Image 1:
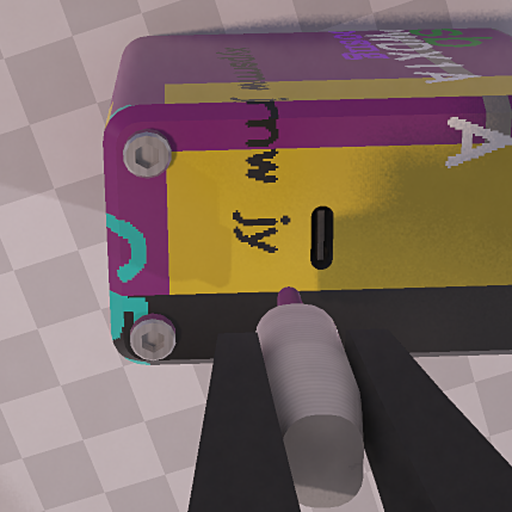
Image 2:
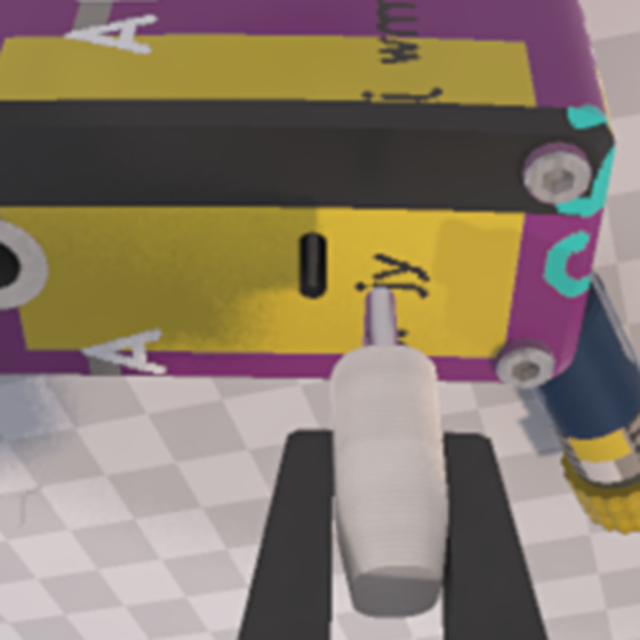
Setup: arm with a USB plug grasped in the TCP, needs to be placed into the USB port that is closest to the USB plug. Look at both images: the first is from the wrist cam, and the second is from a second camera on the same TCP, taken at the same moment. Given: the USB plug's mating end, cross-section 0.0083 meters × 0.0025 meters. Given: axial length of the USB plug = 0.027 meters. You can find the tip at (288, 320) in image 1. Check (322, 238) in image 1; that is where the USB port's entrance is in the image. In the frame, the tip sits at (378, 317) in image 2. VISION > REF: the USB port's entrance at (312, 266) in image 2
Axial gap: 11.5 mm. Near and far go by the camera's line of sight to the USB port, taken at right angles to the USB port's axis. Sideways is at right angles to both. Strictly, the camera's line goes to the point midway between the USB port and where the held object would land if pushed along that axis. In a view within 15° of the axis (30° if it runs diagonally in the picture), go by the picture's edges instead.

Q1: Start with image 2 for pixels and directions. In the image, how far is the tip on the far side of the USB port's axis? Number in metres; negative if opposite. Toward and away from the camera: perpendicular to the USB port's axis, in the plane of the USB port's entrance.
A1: -0.0046
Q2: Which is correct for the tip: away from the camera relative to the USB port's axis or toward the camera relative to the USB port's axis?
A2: toward
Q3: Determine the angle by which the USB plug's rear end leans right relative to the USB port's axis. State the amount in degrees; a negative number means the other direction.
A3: 2
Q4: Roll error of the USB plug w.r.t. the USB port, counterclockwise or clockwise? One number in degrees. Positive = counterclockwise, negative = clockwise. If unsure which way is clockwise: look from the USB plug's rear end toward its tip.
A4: 0
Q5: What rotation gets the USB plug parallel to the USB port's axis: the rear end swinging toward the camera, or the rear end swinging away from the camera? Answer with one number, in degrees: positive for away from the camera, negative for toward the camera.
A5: -5
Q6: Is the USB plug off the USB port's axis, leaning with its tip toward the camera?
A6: yes
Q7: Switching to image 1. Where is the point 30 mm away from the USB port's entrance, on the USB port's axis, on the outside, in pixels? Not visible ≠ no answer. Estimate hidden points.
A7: (383, 375)
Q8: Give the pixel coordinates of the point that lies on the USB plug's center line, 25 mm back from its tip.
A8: (319, 449)
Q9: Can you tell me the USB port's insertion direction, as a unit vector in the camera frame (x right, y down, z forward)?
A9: [-0.02, -0.23, 0.97]
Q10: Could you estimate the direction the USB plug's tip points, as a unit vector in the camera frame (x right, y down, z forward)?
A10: [0.02, -0.15, 0.99]
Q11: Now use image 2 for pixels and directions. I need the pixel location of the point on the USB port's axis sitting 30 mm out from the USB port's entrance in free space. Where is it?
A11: (305, 522)
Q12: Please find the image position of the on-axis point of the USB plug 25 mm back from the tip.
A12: (394, 572)
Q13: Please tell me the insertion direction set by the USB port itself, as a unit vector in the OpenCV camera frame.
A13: [0.02, -0.77, 0.64]
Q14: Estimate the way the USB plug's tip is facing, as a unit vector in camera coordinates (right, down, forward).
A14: [-0.02, -0.82, 0.57]
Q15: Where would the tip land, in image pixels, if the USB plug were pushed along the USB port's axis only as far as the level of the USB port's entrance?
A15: (376, 229)
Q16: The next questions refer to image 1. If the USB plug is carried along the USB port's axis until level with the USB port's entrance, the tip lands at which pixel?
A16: (275, 274)
